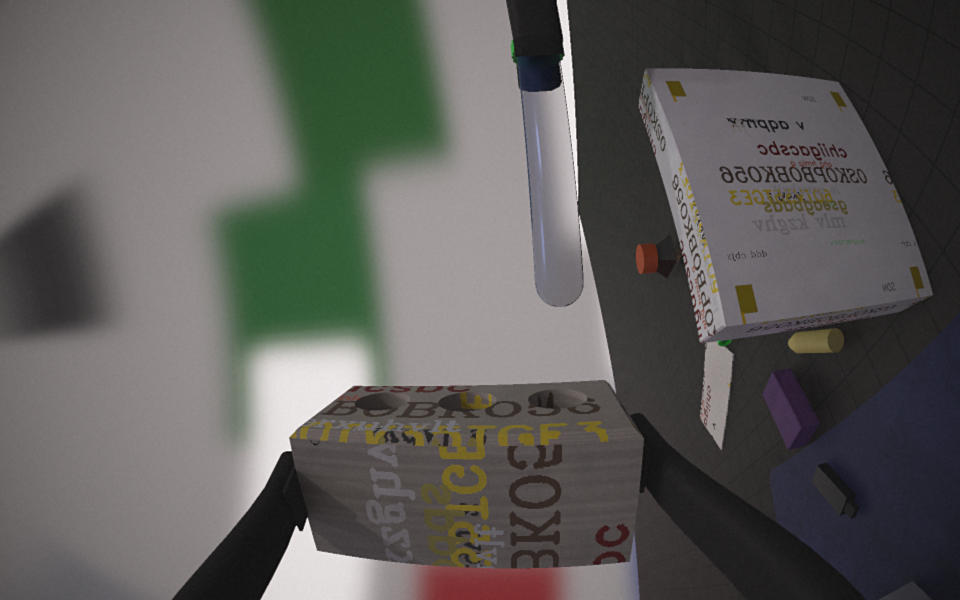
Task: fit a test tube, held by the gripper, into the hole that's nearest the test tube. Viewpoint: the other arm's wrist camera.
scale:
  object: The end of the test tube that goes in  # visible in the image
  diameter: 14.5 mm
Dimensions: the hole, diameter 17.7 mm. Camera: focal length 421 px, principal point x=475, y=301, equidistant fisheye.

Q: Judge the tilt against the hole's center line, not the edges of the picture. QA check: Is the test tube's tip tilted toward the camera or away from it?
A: The tip is tilted 8° toward the camera.
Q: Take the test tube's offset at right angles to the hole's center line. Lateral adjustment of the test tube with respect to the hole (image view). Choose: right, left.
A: Left
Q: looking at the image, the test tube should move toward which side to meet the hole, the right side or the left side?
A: the left side
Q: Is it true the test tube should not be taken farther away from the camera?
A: Yes
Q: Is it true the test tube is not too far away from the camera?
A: No
